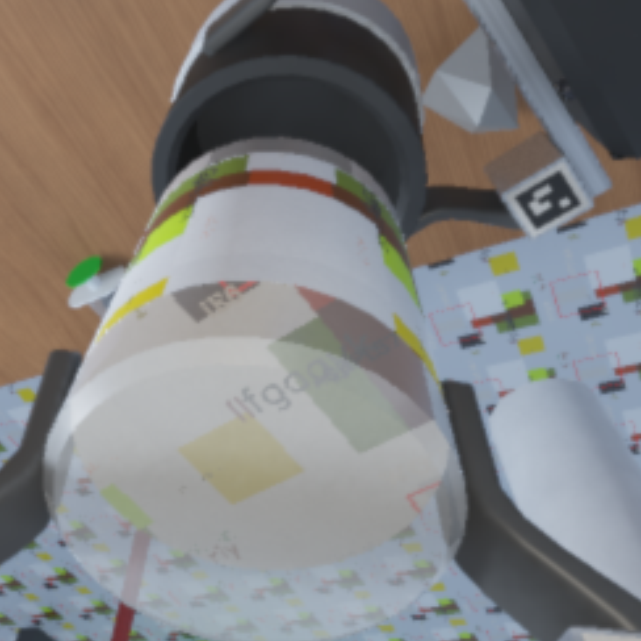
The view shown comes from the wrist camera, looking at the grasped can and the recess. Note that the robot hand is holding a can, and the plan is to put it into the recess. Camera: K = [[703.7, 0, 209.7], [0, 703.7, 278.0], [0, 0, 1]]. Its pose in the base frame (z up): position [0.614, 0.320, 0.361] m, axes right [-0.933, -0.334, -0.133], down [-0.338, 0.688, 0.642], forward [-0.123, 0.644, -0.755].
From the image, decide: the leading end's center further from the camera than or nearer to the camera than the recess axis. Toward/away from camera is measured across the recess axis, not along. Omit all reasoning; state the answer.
Nearer

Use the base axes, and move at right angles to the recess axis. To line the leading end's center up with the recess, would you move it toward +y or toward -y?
+y

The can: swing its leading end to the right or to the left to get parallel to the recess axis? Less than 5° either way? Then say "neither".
neither
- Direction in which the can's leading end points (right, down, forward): [0.13, -0.49, 0.86]
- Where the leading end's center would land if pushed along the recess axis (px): [284, 181]
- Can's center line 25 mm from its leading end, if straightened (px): [260, 340]

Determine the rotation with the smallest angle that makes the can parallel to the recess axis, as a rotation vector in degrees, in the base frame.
[-9, -1, 0]

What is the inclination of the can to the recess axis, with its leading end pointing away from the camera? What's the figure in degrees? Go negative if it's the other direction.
9

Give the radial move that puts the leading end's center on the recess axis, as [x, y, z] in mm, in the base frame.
[-1.0, 2.4, 0.1]
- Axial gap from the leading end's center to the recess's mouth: 29.1 mm
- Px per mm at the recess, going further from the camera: 3.7
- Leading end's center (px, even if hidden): [273, 255]
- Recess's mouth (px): [284, 190]
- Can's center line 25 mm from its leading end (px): [266, 323]
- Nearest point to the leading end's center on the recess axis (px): [273, 265]
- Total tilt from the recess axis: 9°
